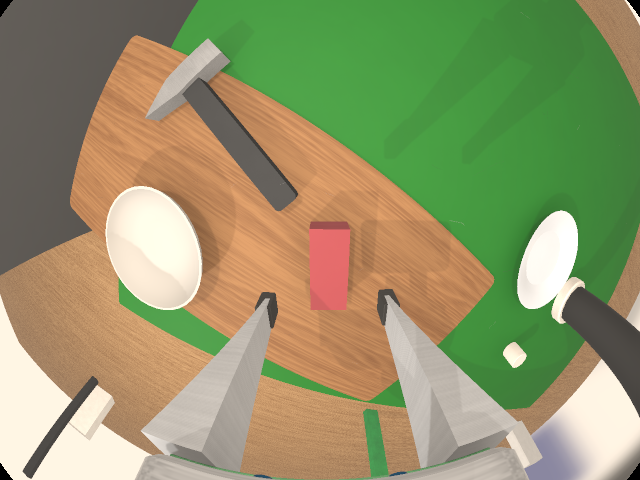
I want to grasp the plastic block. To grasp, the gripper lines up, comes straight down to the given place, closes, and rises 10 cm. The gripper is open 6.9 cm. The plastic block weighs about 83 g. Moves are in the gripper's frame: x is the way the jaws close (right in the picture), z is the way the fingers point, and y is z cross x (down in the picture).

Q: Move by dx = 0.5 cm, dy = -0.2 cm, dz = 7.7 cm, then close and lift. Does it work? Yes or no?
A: Yes
